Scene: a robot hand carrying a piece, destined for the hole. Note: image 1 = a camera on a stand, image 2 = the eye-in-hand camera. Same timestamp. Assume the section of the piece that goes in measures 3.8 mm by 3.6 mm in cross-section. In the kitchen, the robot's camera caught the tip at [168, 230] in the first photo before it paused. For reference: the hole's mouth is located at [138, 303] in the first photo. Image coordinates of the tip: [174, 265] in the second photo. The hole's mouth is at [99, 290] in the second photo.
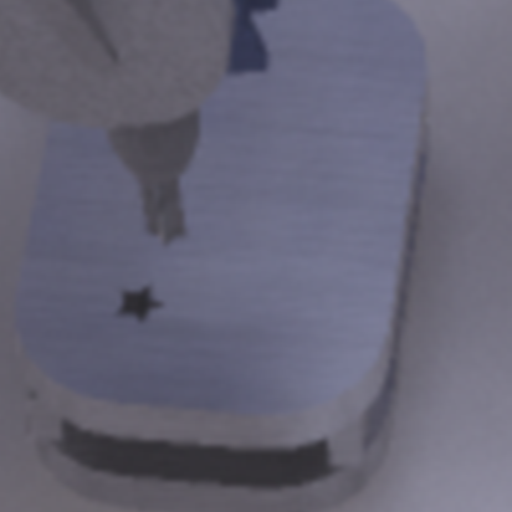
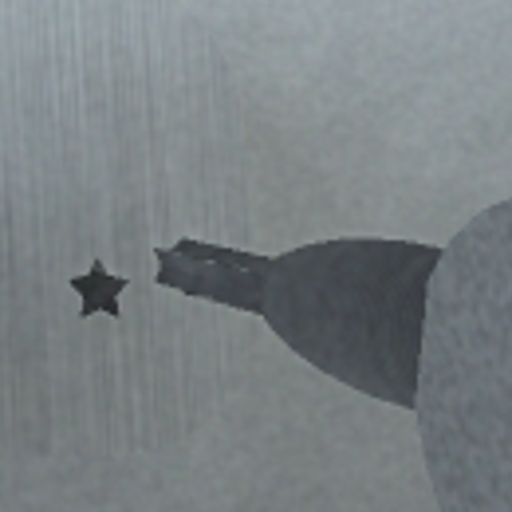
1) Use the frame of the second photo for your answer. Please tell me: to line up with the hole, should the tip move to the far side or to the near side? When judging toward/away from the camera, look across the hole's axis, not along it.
Far side

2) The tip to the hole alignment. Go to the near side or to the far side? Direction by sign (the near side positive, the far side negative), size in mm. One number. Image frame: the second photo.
-1

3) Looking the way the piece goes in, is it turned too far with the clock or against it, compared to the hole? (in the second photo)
With it

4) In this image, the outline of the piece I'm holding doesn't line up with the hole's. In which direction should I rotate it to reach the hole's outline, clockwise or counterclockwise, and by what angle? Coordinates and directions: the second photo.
Counterclockwise, 20°.

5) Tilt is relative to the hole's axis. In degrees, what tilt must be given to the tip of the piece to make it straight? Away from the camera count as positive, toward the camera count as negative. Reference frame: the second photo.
+7°

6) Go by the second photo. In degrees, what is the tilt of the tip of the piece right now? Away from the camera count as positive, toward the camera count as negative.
-7°
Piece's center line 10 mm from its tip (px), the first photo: [159, 171]
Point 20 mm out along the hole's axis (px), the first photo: [125, 168]
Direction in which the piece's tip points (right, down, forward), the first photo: [0.05, 0.38, 0.92]
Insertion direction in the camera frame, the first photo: [0.02, 0.48, 0.87]
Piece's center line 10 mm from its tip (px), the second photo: [276, 291]
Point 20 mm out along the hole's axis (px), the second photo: [254, 342]
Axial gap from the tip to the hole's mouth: 11 mm
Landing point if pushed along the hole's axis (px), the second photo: [93, 242]
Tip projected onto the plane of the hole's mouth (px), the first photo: [174, 305]

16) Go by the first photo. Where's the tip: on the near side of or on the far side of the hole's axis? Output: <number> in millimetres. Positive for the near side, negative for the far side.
1
